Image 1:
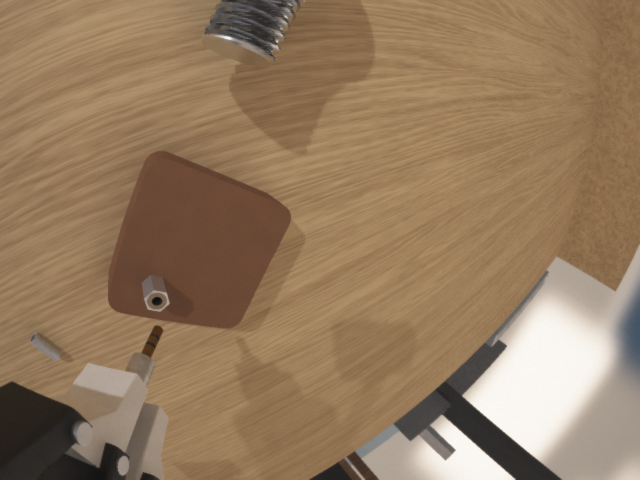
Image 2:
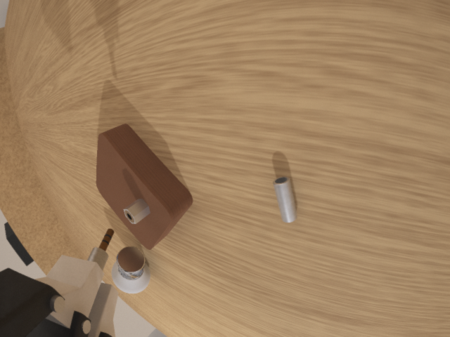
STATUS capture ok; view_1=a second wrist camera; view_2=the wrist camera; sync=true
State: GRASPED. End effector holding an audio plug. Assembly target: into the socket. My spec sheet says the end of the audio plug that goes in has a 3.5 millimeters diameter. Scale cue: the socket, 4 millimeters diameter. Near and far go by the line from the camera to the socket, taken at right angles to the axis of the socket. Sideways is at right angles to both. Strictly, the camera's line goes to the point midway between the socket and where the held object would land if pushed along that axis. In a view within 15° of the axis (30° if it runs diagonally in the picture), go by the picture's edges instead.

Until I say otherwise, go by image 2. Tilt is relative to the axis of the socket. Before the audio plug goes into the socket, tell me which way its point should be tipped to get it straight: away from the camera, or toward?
Toward
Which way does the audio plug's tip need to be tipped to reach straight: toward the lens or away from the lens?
Toward the lens, by 25°.
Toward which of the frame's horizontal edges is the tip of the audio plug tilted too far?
Toward the top edge
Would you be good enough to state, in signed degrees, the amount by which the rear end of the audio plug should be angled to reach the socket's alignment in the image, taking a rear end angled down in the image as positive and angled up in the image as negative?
-21°
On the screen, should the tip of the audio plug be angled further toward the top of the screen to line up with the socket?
No
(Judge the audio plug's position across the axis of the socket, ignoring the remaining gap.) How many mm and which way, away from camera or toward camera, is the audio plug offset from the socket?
2.1 mm toward the camera.
